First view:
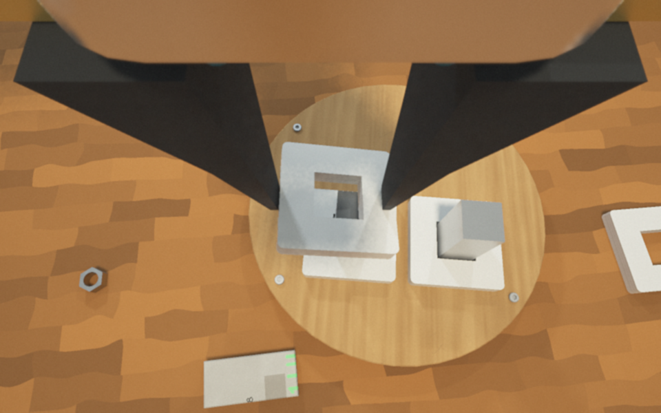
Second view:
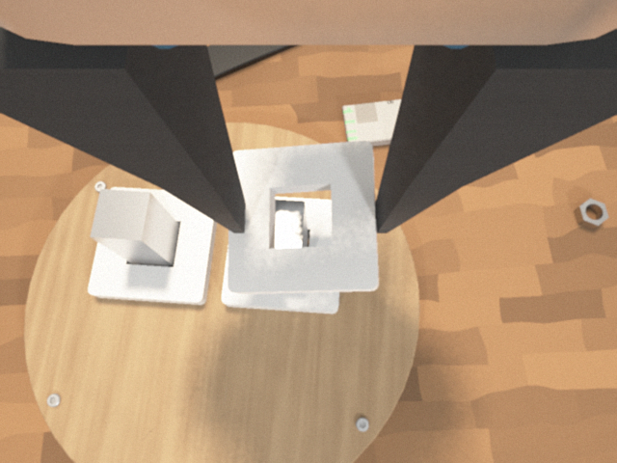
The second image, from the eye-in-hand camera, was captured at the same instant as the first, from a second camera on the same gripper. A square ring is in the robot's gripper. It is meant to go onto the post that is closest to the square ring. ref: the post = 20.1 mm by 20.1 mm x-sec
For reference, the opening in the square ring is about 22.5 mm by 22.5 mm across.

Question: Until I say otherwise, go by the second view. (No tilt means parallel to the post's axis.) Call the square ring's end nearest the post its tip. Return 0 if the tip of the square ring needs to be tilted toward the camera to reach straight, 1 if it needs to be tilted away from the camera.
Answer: 0

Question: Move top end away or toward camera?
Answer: away

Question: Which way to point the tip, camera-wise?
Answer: Toward the camera.

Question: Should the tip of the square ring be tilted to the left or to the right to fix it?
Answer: The tip should be tilted to the left.

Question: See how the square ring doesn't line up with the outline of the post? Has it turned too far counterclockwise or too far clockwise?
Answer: counterclockwise

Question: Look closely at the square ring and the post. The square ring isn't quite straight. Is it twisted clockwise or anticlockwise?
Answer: anticlockwise

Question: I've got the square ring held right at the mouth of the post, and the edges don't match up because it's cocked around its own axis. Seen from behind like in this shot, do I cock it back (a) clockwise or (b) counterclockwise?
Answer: a

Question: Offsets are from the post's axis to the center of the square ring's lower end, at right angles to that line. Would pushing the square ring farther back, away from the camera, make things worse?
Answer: No

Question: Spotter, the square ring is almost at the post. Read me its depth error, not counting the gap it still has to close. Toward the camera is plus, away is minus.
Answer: +3.3 mm

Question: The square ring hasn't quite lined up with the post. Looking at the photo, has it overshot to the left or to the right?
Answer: It has overshot to the right.

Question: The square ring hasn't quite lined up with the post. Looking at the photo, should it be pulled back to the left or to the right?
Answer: It should be pulled back to the left.
